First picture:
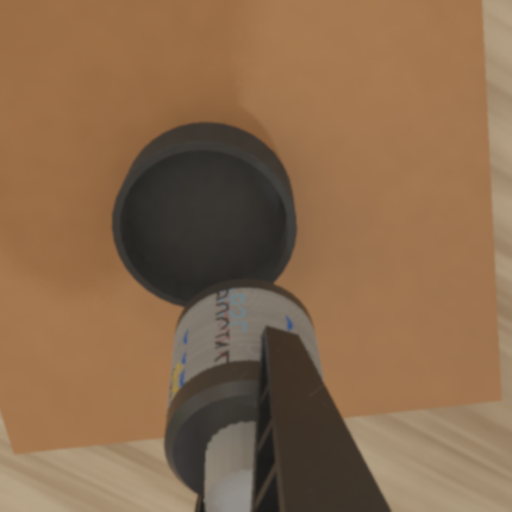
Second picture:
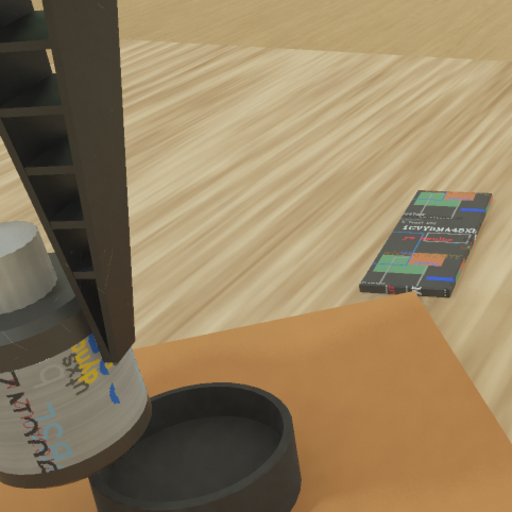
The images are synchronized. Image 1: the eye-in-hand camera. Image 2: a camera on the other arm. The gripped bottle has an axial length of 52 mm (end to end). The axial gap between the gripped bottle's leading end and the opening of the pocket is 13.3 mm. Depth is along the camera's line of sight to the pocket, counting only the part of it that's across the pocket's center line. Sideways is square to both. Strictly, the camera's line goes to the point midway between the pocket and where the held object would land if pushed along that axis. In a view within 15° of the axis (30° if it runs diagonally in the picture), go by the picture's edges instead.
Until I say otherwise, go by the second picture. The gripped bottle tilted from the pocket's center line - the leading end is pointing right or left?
Right

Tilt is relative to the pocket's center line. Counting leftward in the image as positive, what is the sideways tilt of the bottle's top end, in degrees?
5°

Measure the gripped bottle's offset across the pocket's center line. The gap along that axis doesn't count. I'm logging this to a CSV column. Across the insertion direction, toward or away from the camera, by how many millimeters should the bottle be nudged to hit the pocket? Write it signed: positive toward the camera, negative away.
-4.8

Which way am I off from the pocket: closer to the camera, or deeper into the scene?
Closer to the camera.

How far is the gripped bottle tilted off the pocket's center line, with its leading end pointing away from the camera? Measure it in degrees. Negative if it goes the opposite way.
+1

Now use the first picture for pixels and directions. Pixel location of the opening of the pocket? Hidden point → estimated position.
[203, 229]

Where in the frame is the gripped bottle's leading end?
[244, 332]

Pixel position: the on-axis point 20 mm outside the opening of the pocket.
[198, 265]

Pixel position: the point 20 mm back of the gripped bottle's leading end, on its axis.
[246, 386]

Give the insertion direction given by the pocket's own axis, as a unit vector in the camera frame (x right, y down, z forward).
[0.04, -0.33, 0.94]

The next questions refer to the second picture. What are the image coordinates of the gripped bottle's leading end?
[74, 438]

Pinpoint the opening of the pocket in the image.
[191, 439]

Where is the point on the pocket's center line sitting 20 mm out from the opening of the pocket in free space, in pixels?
[177, 372]

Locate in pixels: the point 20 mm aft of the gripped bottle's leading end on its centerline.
[44, 368]

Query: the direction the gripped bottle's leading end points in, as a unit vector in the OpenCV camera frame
[0.11, 0.86, 0.49]

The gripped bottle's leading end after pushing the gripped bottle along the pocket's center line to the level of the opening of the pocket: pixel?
[87, 482]

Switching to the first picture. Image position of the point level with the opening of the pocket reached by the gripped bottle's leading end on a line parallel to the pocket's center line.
[245, 305]
